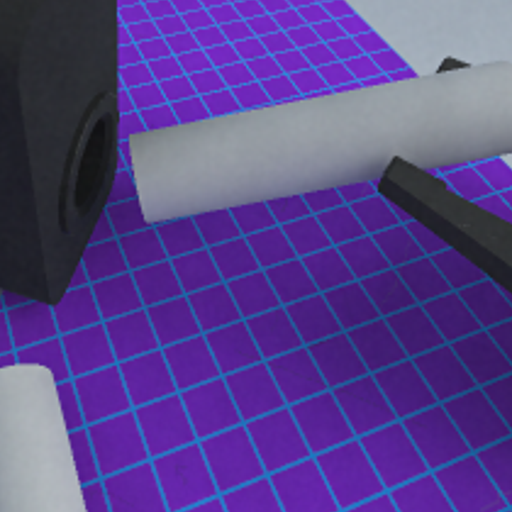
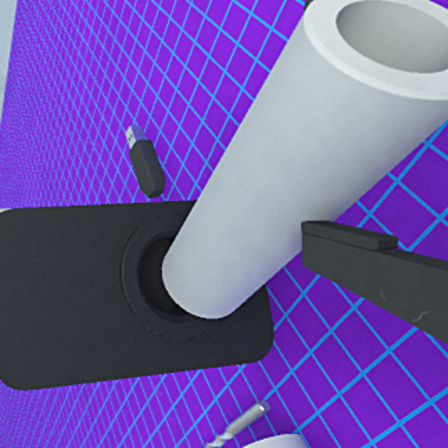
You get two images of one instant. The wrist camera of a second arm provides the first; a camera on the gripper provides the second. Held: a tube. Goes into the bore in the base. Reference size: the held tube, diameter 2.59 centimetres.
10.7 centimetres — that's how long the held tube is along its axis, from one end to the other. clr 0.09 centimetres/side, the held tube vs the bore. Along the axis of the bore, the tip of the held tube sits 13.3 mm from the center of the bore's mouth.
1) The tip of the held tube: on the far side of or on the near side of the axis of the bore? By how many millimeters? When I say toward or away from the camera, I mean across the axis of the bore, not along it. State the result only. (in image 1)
0.8 mm to the far side
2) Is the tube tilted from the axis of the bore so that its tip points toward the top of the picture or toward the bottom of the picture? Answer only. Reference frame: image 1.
Down
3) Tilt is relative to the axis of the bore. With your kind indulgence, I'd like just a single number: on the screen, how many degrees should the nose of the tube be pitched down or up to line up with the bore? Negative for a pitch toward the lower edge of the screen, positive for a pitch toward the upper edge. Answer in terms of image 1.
+26°
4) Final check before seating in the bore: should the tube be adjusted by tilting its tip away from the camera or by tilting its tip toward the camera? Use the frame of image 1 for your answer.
It should be adjusted by tilting its tip 6° away from the camera.
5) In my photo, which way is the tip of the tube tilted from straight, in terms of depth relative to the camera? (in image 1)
Toward the camera
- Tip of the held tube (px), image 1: (138, 178)
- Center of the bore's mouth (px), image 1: (95, 164)
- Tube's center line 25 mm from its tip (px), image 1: (223, 161)
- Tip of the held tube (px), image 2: (201, 277)
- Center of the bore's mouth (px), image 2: (177, 275)
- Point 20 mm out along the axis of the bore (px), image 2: (211, 279)
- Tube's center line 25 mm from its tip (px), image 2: (226, 247)
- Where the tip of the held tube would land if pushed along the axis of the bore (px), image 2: (180, 275)
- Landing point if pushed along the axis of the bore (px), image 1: (95, 167)
